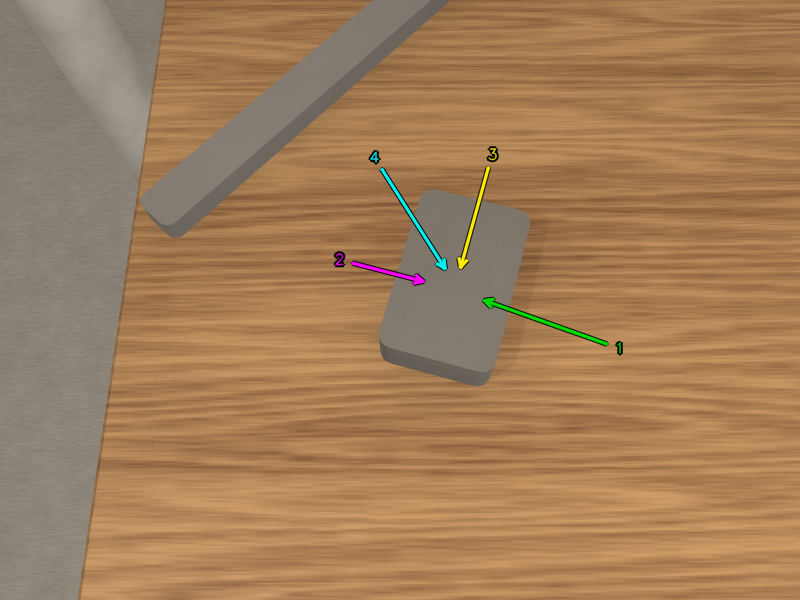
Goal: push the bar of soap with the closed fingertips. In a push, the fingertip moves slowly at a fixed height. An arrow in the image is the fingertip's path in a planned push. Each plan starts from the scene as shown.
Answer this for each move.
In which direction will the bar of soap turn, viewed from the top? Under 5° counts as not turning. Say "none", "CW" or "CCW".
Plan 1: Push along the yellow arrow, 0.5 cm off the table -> none
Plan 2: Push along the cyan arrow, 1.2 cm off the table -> CW
